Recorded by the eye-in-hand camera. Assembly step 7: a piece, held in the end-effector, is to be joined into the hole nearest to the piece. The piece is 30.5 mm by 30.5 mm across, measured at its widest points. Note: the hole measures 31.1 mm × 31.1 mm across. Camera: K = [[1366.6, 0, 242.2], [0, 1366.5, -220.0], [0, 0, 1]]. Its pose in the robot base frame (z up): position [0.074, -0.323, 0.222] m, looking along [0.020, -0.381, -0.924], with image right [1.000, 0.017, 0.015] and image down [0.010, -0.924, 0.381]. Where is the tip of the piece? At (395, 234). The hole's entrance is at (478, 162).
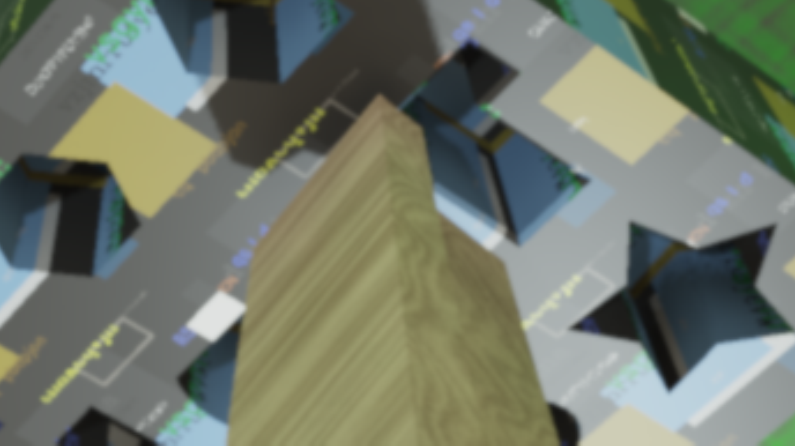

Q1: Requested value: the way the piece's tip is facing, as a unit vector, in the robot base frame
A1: [0.09, -0.32, -0.94]
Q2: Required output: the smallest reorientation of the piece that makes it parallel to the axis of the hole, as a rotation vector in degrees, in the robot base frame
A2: [19, 5, 0]
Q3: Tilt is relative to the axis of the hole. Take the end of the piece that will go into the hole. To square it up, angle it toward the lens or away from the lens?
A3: Toward the lens
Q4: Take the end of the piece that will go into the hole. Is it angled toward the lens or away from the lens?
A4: Away from the lens
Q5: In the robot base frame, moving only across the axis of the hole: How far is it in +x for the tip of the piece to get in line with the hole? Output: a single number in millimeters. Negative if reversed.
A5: 14
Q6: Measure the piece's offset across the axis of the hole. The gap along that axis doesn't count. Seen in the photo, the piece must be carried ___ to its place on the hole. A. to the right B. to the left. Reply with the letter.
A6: A
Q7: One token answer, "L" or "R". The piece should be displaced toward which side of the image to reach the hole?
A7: R
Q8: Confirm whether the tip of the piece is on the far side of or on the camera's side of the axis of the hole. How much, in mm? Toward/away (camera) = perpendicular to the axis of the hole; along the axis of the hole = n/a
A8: far side, 2 mm
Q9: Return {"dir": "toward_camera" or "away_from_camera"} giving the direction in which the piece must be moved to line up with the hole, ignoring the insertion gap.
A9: {"dir": "toward_camera"}
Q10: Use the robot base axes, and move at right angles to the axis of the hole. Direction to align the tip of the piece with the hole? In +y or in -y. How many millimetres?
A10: +y, 6 mm
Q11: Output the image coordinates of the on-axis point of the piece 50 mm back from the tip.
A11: (414, 407)
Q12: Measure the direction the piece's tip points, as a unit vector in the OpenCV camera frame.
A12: [0.07, -0.07, 1.00]
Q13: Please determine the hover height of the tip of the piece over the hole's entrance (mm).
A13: 10 mm
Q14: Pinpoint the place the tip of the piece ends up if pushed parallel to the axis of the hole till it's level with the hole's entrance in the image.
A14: (388, 192)
